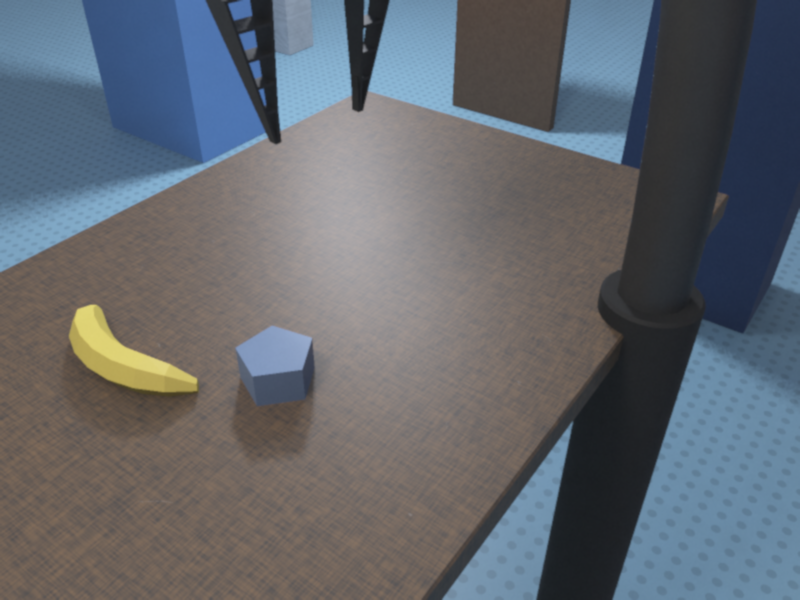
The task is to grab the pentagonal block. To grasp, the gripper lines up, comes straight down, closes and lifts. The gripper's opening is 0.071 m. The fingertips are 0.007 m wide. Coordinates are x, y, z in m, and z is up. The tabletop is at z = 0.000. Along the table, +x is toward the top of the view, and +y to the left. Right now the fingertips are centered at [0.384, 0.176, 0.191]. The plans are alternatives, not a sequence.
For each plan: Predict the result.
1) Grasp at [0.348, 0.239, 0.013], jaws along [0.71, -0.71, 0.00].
The fingers miss it, and close on air.
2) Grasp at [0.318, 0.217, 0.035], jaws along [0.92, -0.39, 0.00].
The fingers miss it, and close on air.
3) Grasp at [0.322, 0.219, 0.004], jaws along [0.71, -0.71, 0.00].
It's held firmly, and lifts cleanly.
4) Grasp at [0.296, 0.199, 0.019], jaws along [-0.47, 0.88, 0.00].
It slips out as the fingers close.
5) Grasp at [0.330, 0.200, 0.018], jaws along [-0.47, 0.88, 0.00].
A finger hits the pentagonal block on the way in.
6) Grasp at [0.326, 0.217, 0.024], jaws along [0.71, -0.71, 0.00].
It's held firmly, and lifts cleanly.
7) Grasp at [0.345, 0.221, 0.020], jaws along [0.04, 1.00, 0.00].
A finger catches its edge, and pushes it aside.
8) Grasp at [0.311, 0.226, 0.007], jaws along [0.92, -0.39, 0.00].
A finger hits the pentagonal block on the way in.
